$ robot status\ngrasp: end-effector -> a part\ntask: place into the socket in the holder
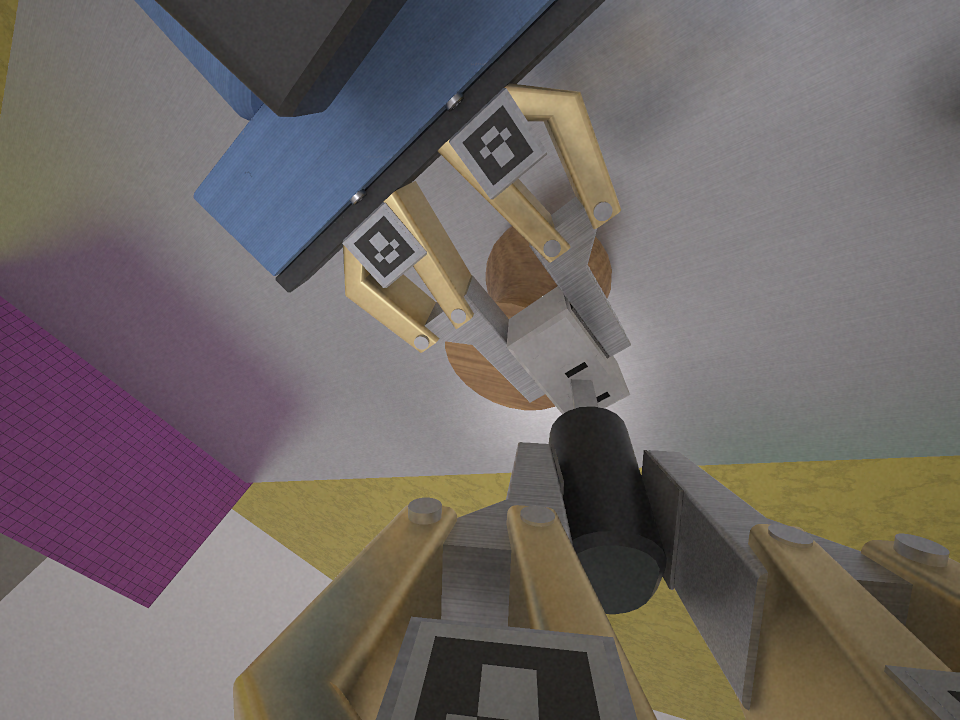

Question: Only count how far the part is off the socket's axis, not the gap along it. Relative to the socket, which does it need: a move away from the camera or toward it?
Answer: toward

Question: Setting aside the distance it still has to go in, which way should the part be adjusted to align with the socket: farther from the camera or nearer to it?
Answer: Nearer

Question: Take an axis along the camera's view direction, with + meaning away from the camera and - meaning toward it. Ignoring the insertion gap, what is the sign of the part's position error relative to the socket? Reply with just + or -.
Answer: +

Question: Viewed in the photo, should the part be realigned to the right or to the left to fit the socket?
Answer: Right

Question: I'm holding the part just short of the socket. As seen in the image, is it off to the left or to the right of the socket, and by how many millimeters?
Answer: To the left, 3.5 mm

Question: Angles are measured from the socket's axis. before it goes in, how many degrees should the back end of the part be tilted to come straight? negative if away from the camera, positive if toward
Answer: +1.7°

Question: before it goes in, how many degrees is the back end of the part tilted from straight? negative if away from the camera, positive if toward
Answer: -1.7°

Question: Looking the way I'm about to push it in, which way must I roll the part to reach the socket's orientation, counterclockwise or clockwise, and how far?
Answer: Counterclockwise, 38.5°.

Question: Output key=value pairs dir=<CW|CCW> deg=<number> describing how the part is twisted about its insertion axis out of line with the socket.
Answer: dir=CW deg=38.5

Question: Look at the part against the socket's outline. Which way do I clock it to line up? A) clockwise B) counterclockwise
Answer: B
